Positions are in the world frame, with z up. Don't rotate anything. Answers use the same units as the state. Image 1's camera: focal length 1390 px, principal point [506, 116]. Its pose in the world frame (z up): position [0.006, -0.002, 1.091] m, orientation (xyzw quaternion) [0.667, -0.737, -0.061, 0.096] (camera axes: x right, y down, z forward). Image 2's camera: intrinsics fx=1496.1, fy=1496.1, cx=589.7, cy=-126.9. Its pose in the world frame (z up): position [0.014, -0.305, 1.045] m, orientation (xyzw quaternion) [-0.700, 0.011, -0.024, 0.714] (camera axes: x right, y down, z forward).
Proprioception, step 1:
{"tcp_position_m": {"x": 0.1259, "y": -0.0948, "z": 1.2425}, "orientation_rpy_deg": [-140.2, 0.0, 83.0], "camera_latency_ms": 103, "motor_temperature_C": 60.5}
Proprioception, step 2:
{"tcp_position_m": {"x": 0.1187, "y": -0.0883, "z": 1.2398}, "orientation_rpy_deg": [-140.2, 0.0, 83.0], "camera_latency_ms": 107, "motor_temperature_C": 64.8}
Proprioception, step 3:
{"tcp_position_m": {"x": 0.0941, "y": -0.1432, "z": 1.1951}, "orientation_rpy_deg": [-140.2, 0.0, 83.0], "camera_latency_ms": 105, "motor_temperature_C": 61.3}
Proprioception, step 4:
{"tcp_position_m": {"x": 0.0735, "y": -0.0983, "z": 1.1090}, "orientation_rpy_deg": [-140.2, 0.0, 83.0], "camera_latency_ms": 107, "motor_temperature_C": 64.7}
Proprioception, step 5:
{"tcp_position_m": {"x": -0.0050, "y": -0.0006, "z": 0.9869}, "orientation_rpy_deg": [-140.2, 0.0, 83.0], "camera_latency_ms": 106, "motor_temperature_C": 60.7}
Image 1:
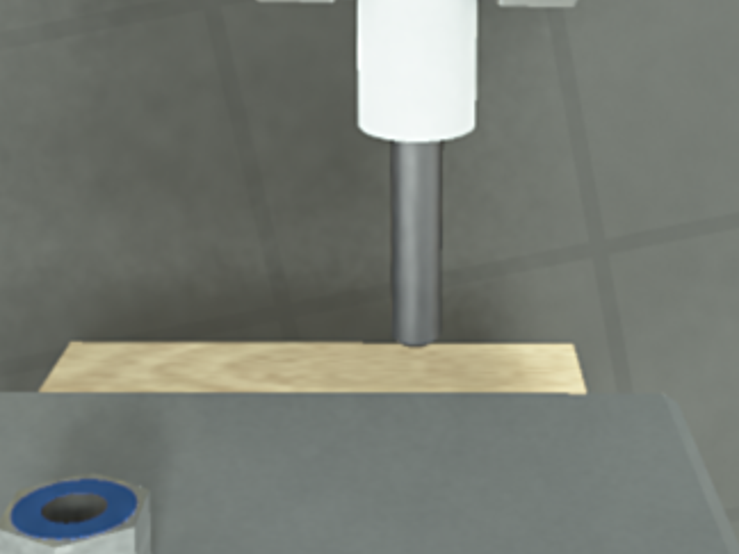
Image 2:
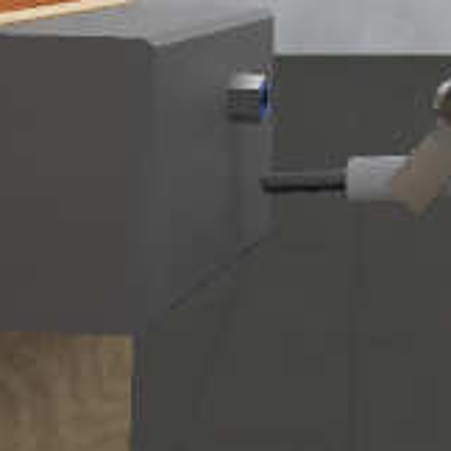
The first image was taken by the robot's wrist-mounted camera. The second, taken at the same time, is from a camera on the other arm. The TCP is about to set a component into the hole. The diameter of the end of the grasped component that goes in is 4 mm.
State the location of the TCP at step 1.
{"x": 0.1259, "y": -0.0948, "z": 1.2425}
